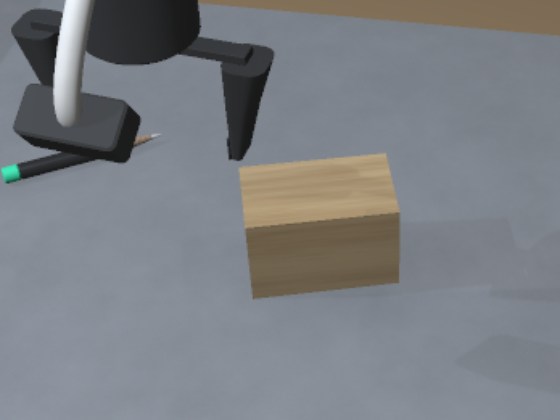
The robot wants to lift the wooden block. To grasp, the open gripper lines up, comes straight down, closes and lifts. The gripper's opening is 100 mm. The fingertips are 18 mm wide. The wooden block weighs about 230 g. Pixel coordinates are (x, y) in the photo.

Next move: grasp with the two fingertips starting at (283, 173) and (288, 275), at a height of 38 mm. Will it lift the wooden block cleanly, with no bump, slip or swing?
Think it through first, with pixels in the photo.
Way in: clear.
The fingers overlap it by 26 mm from their tips.
Width at the pads: 61 mm
Once gripped, the pads press on it head-on.
Weight: about 230 g
Center of mass: (319, 225), 22 mm horizontally from the middle of where it's gripped
The pads can hold that.
Answer: Yes.
